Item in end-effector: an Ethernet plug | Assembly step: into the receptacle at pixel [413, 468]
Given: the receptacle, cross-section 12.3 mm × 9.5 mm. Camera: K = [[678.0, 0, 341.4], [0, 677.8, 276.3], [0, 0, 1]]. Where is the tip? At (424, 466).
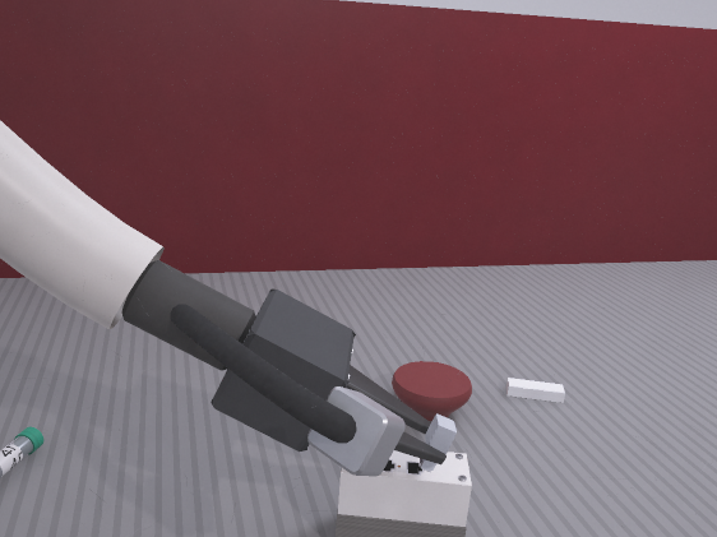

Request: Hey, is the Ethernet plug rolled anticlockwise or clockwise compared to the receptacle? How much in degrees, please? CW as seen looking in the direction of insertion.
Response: Can't tell exactly from this view: somewhere between 8 degrees clockwise and 21 degrees anticlockwise. A closer look or another angle would help.
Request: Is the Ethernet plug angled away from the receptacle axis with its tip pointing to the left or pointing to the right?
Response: left
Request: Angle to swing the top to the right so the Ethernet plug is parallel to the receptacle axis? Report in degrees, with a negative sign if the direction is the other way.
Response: -18
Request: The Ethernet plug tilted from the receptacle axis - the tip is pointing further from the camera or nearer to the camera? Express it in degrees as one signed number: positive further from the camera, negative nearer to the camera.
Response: -9
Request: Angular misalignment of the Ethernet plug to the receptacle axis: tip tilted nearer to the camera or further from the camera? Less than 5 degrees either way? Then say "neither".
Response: nearer
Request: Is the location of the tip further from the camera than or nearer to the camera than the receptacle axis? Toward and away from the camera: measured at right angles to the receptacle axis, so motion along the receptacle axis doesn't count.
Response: nearer
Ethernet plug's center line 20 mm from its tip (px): (438, 439)
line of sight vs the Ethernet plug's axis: 66 degrees
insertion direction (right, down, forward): [-0.06, 0.94, 0.34]
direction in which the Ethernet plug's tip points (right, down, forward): [-0.39, 0.89, 0.22]
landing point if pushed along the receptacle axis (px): (423, 479)
